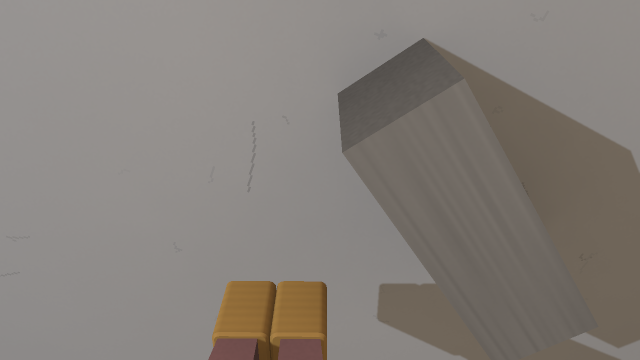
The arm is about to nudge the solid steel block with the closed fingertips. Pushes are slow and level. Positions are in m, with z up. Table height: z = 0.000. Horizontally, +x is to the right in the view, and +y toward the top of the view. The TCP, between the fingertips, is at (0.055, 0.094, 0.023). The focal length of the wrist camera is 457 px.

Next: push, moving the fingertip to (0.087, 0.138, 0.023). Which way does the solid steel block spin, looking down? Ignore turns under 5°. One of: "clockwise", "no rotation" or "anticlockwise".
clockwise
